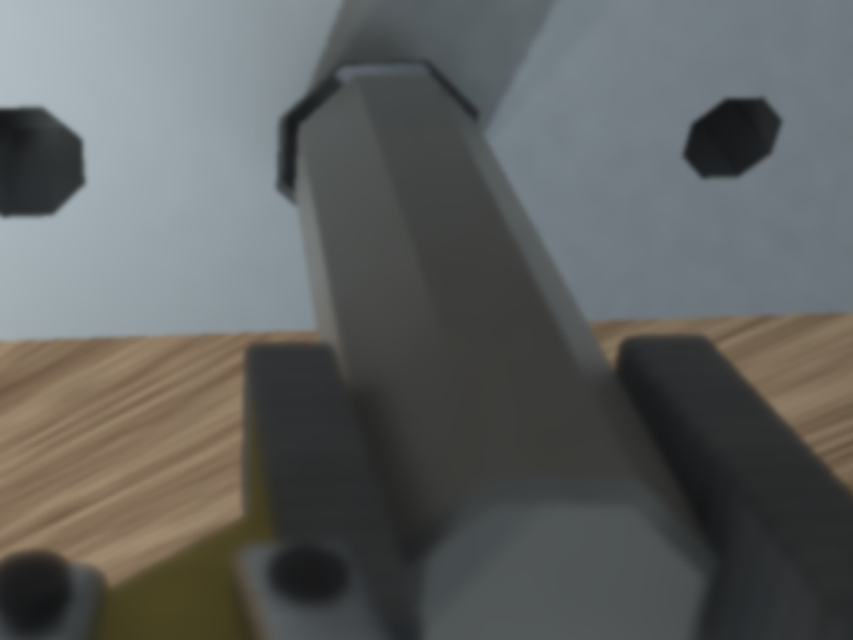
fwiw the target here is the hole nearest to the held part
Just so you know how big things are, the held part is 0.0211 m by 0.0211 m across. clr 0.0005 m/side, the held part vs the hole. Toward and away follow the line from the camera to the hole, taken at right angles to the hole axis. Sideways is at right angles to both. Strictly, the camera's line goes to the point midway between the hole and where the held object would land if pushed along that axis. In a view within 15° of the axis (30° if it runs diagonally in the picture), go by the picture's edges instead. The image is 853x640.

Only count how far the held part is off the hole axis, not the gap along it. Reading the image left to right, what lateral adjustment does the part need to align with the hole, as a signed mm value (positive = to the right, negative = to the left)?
-0.8 mm
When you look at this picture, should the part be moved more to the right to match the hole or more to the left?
left
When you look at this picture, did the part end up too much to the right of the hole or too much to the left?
right
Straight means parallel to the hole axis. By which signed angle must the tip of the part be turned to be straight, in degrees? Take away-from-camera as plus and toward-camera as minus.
-10°
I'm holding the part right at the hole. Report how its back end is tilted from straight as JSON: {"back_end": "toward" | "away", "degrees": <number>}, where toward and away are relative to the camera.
{"back_end": "toward", "degrees": 10}
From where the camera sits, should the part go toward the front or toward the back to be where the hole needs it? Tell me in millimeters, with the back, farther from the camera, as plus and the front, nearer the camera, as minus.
+0.9 mm
